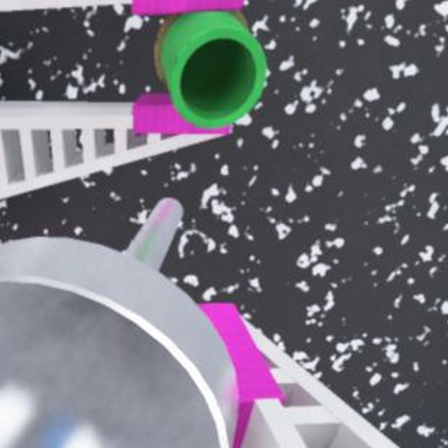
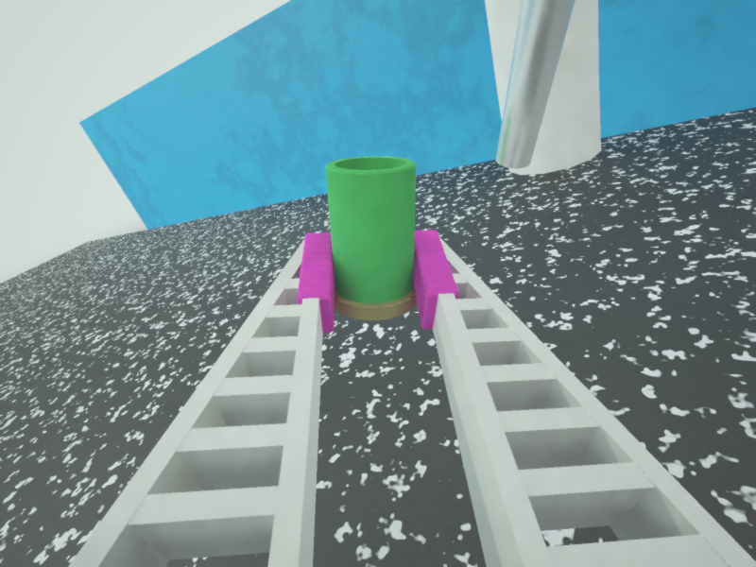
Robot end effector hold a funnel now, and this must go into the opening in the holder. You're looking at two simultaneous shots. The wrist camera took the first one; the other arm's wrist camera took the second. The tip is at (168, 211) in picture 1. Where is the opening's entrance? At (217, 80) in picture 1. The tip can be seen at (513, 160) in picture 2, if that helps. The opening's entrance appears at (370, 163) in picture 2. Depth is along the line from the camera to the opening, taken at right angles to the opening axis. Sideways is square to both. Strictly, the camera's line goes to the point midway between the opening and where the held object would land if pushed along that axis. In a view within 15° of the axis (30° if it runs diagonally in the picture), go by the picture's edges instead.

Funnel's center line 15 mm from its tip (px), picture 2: (532, 72)
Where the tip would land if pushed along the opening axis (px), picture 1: (168, 209)
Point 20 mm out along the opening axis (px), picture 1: (233, 108)
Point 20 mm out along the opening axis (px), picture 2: (367, 49)
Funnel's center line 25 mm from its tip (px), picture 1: (142, 260)
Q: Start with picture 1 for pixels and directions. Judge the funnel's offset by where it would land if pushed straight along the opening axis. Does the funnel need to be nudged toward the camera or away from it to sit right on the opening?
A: Toward it
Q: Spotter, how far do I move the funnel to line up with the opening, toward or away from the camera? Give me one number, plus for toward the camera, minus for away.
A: +22.2 mm
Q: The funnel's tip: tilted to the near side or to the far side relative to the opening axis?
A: Far side
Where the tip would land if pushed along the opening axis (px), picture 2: (512, 166)
